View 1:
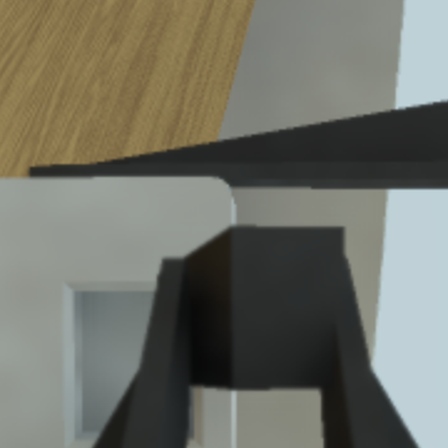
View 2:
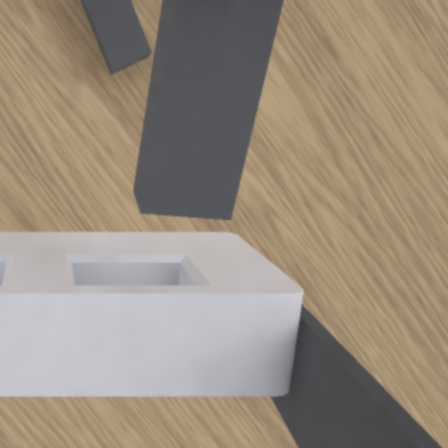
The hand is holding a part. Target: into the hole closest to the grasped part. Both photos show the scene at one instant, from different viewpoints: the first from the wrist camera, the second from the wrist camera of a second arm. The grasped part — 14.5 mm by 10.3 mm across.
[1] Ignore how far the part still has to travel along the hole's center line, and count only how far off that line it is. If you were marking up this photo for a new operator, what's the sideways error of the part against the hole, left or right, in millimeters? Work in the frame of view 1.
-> Right, 9.8 mm
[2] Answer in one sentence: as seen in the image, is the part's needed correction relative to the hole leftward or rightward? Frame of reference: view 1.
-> Its needed correction is leftward.
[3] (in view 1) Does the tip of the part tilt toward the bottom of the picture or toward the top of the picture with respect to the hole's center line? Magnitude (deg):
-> Down, 4°
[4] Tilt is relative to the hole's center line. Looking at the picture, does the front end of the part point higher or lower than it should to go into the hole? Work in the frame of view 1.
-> lower
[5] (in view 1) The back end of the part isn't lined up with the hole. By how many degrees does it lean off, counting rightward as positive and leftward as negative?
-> +11°
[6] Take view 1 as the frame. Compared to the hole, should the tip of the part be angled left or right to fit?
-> Right.
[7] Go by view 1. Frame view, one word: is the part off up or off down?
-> up
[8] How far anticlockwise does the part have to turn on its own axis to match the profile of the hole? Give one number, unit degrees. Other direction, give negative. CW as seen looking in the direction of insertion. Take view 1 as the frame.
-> 0
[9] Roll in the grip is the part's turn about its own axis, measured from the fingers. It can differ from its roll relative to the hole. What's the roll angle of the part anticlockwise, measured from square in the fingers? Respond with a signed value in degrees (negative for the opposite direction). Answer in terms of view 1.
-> 0
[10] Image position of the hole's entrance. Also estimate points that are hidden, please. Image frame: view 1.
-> [133, 365]
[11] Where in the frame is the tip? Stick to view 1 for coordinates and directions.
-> [195, 328]
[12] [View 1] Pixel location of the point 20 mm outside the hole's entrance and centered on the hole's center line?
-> [118, 377]
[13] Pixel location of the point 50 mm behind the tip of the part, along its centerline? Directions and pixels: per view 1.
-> [266, 312]
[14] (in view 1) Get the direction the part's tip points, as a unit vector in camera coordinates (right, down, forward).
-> [-0.17, 0.03, 0.99]
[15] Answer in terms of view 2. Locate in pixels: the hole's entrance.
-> [131, 268]
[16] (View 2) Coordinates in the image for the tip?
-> [179, 205]
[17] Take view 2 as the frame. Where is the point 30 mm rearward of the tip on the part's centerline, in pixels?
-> [218, 7]
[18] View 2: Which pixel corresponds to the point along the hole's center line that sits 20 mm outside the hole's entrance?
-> [137, 160]
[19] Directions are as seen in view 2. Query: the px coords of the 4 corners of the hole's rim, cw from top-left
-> [71, 255], [180, 255], [201, 282], [75, 282]
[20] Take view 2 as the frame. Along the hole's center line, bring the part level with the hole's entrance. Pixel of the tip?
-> [174, 284]
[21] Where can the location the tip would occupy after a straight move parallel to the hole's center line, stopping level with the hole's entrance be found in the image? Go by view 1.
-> [199, 324]
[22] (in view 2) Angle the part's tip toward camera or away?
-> toward
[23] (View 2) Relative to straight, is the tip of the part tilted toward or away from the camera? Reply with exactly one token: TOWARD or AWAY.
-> AWAY
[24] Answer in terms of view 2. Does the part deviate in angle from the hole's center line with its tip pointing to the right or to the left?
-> Left
